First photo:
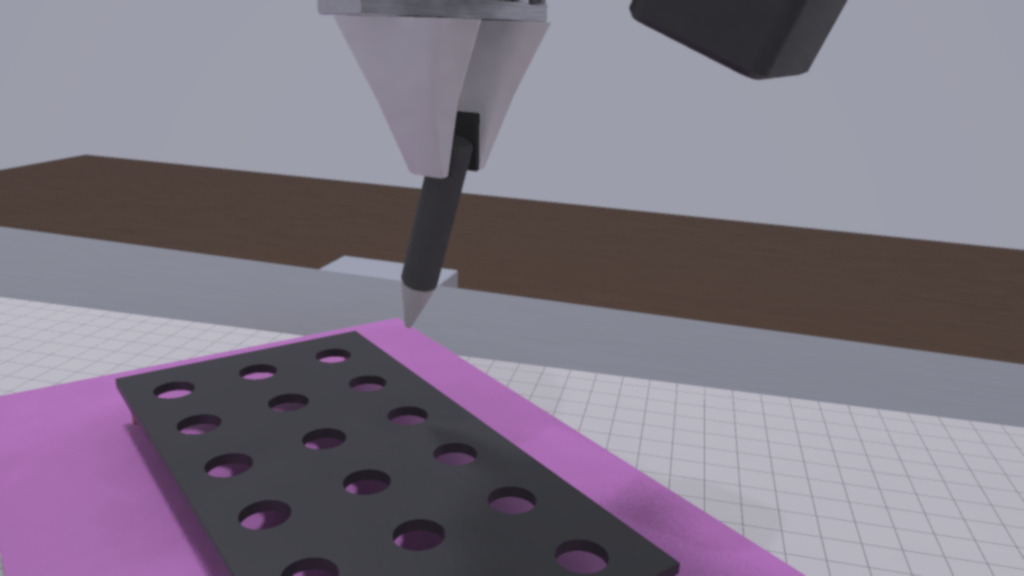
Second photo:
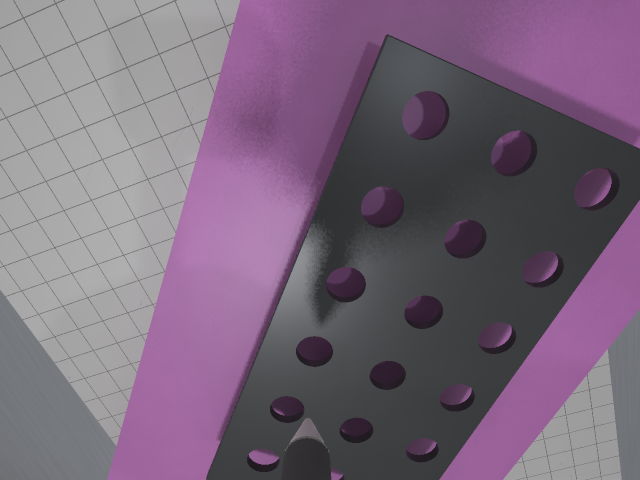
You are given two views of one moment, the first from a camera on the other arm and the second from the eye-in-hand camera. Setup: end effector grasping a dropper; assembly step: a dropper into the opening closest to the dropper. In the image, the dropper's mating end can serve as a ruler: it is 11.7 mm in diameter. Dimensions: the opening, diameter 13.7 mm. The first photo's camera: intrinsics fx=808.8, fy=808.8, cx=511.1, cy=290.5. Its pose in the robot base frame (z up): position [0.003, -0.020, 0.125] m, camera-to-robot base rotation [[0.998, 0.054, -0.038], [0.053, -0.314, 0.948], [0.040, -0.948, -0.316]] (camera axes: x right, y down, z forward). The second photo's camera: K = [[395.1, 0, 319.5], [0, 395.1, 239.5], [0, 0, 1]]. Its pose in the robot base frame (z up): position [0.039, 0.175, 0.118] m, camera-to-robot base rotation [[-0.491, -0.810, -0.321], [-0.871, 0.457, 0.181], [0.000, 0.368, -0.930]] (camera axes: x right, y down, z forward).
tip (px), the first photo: (408, 326)
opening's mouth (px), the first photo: (407, 415)
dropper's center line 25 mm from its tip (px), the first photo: (424, 259)
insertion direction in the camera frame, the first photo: [-0.04, 0.95, 0.32]
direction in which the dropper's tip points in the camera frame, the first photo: [-0.26, 0.85, 0.45]
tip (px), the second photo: (307, 421)
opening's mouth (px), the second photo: (314, 351)
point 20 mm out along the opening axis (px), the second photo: (313, 391)
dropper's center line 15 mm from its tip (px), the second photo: (307, 454)
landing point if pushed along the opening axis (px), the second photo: (310, 354)
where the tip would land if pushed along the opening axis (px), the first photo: (408, 412)
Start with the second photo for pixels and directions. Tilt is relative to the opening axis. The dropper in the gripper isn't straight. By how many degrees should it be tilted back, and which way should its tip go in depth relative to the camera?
16°, tip toward the camera
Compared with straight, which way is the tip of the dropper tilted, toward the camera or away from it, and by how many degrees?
Away from the camera, 16°
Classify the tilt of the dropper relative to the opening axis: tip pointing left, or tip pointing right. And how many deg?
0 degrees
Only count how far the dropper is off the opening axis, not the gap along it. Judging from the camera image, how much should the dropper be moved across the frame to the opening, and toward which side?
1 mm toward the right
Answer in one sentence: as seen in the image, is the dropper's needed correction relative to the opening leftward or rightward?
Its needed correction is rightward.
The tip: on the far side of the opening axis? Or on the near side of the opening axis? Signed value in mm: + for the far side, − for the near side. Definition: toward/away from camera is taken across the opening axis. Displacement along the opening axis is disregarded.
1
